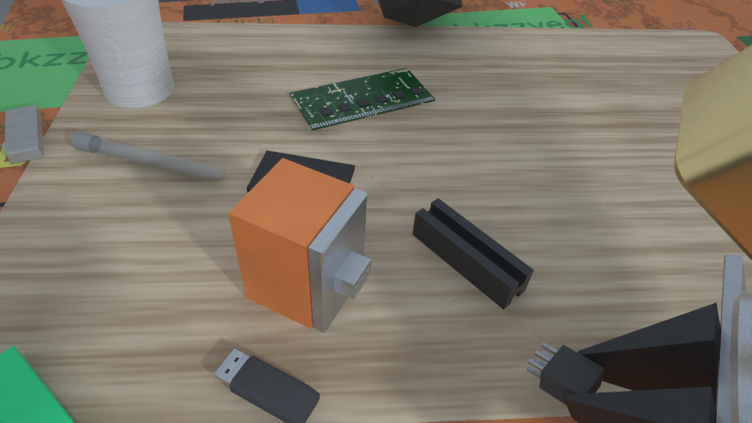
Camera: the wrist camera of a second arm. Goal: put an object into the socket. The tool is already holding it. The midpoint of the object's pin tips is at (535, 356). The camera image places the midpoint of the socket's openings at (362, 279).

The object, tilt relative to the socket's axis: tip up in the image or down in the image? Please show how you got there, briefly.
Tip at (535, 356)
20 mm back along its center line: (580, 384)
If it were straight, that would be at (584, 377)
The difference has a component of 7.2 px down in the image
At about 2.58 px/mm, that's 7.2 / 2.58 = 2.8 mm
Its tail end leans asin(2.8 / 20) = 8° that way, so its tip points up in the image
Answer: up

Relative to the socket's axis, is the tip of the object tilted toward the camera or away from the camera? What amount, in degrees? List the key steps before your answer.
If it were straight, the object would be seen about 94° from end-on
It's seen about 75° from end-on
Its tail end leans 94 - 75 = 19° toward the camera, so its tip points away from the camera
Answer: 19° away

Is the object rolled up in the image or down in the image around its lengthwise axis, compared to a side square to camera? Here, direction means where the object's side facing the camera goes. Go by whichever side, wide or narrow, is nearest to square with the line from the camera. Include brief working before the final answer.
Across its tip, its midline runs from (527, 365) to (542, 346)
Square to the camera, that would run from (527, 368) to (542, 343)
So it's rolled about 33° up in the image
Answer: up
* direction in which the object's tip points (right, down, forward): [-0.71, -0.38, 0.59]
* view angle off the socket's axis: 75°

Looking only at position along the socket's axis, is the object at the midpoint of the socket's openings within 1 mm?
no
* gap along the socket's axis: 78.7 mm
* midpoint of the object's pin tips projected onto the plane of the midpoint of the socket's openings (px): (363, 281)
